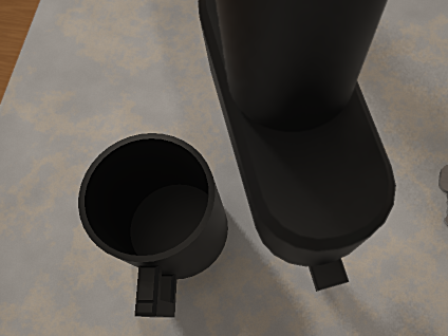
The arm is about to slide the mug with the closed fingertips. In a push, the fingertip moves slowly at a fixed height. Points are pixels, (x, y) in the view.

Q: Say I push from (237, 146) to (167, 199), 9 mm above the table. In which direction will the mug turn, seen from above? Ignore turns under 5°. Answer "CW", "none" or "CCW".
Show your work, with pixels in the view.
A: In the view, it goes mostly left.
The center of mass is at (166, 225). Projected to the push's height, it's at (174, 234).
The push's line passes above the center of mass.
Pushing left, above the center of mass, turns it counterclockwise.
Answer: CCW
